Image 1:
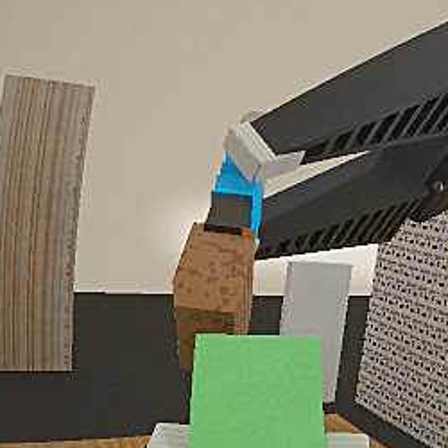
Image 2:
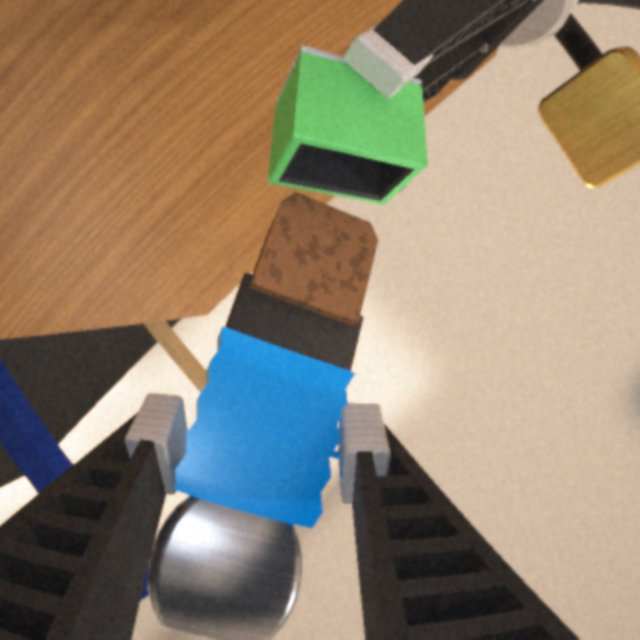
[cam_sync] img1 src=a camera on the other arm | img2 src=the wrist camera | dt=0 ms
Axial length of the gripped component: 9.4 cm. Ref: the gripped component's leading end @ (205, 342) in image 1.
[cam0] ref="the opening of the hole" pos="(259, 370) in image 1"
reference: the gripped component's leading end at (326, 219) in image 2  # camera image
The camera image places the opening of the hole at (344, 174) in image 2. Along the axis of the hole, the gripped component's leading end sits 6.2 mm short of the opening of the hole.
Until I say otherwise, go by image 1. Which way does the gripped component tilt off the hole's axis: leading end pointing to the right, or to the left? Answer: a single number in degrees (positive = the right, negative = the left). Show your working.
Leading end at (205, 342)
50 mm back along its center line: (238, 209)
If it were straight, that would be at (223, 169)
The difference has a component of 17.8 px to the right
At about 3.7 px/mm, that's 17.8 / 3.7 = 4.8 mm
Its rear end leans asin(4.8 / 50) = 6° that way, so its leading end points to the left
So: -6
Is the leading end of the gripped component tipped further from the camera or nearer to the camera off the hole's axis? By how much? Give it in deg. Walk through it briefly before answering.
Leading end at (205, 342)
50 mm back along its center line: (238, 209)
If it were straight, that would be at (223, 169)
The difference has a component of 33.2 px further from the camera
At about 2.57 px/mm, that's 33.2 / 2.57 = 12.9 mm
Its rear end leans asin(12.9 / 50) = 15° that way, so its leading end points nearer to the camera
So: nearer, 15°
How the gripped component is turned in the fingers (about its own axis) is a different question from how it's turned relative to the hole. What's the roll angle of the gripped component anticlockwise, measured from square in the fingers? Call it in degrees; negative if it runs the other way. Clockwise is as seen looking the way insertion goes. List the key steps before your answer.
Across its leading end, its midline runs from (177, 338) to (233, 345)
Square in the fingers, that would run from (178, 333) to (232, 350)
So it's rolled about 16° clockwise
So: -16
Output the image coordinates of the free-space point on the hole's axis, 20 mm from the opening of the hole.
(261, 286)
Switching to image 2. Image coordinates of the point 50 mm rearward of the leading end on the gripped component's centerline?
(264, 424)
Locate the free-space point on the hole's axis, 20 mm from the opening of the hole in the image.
(343, 259)
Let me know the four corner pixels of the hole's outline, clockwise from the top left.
(303, 146), (409, 170), (379, 199), (282, 180)
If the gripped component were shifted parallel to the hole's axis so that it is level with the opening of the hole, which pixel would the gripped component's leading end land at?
(326, 195)
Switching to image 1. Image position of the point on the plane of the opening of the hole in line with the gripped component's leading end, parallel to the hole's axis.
(203, 369)
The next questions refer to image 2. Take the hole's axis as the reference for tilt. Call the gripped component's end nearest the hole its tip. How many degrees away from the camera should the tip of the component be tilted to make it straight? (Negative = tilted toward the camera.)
-9°
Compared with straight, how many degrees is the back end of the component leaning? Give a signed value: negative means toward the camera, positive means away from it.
-9°
